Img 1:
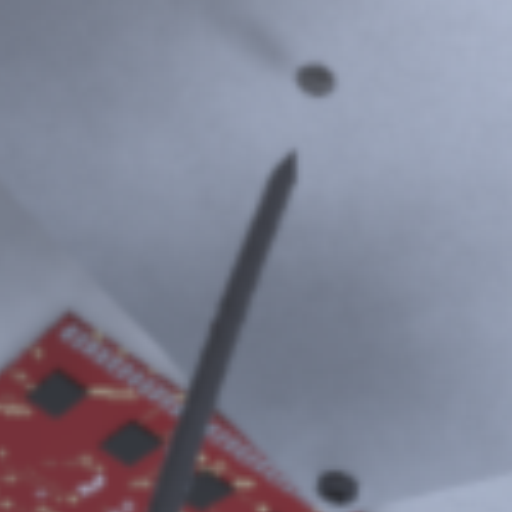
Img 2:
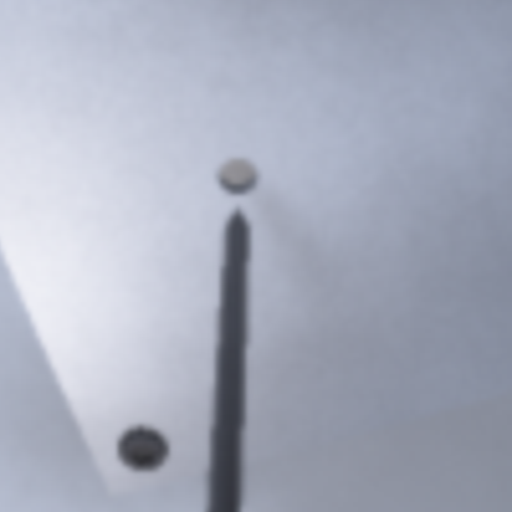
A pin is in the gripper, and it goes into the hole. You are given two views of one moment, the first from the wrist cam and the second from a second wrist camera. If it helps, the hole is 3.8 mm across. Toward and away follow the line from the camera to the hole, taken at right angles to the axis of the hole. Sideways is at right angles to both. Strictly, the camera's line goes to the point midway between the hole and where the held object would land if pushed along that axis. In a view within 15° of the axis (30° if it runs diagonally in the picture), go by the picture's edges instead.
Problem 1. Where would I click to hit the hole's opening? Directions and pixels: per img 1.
(315, 80)

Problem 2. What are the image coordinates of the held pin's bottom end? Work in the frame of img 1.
(293, 150)

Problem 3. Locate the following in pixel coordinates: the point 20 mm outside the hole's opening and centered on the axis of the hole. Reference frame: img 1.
(252, 236)

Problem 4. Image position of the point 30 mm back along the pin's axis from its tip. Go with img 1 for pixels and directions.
(196, 411)

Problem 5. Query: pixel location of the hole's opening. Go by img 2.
(237, 176)

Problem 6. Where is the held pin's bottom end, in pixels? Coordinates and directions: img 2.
(238, 208)

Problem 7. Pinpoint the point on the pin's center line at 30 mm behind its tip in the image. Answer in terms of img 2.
(228, 421)

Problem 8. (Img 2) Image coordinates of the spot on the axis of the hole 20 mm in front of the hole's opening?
(240, 282)

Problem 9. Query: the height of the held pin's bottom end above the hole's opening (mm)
8.5 mm

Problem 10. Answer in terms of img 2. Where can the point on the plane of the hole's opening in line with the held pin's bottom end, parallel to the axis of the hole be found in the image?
(237, 167)

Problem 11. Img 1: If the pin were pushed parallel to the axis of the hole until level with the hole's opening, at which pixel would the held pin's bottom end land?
(319, 88)

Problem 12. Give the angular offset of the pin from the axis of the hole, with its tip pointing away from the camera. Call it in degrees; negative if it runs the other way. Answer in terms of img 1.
4

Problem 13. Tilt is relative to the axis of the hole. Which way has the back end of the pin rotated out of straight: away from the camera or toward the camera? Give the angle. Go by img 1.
Toward the camera, 4°

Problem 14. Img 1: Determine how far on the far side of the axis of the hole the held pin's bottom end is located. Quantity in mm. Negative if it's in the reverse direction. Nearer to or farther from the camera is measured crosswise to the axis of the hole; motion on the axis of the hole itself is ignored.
0.8
